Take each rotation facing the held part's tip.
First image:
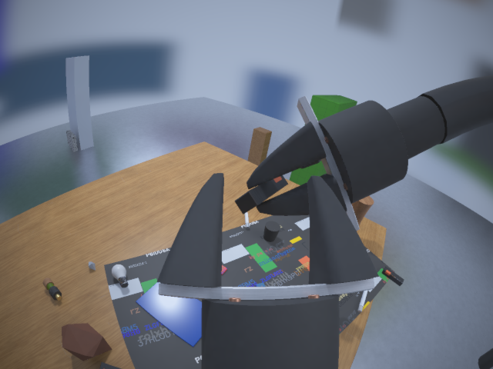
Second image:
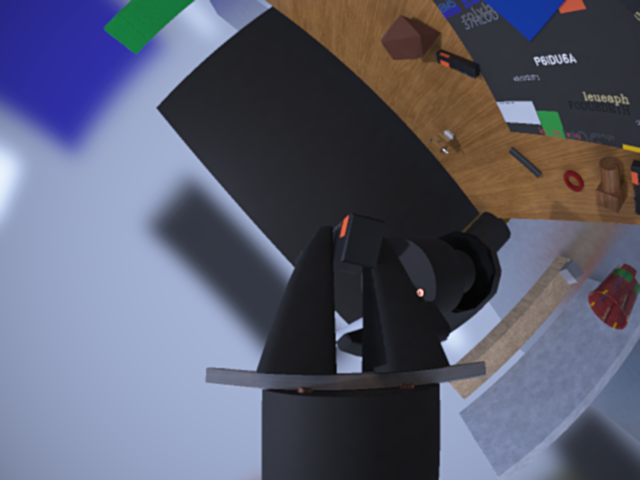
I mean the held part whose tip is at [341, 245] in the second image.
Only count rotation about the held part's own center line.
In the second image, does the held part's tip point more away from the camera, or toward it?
Away

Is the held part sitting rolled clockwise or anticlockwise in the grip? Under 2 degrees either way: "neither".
Anticlockwise

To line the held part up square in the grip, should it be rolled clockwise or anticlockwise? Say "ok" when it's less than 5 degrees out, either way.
Clockwise
